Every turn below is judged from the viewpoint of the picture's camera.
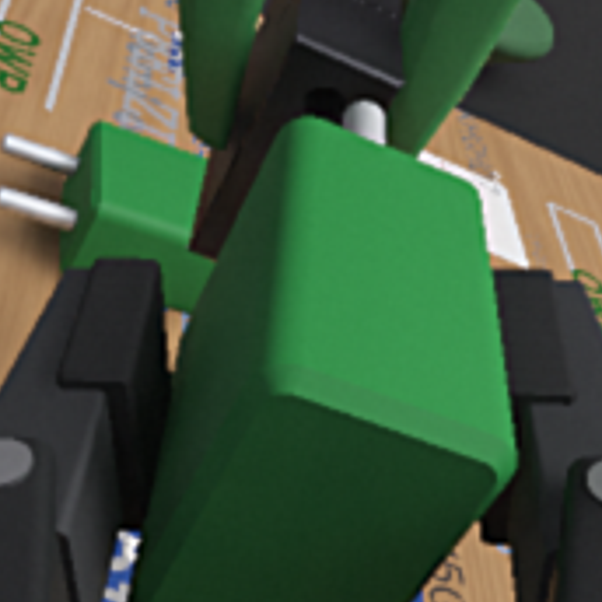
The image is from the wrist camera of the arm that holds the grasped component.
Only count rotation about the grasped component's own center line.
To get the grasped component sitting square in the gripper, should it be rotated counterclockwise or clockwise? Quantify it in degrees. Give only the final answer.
Counterclockwise, 24°
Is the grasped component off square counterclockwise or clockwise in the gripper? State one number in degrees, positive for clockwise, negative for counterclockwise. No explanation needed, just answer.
24
